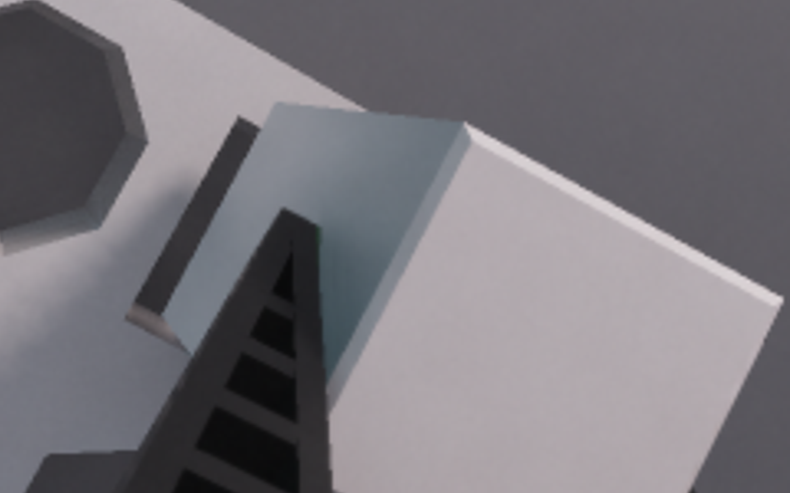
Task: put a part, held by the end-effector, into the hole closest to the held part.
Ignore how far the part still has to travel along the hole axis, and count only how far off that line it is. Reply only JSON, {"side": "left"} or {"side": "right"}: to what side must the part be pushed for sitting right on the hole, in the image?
{"side": "left"}
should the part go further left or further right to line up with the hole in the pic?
further left
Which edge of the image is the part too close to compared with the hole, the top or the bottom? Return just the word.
top
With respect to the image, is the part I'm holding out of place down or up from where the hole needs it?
up
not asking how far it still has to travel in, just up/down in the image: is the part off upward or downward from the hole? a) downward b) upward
b
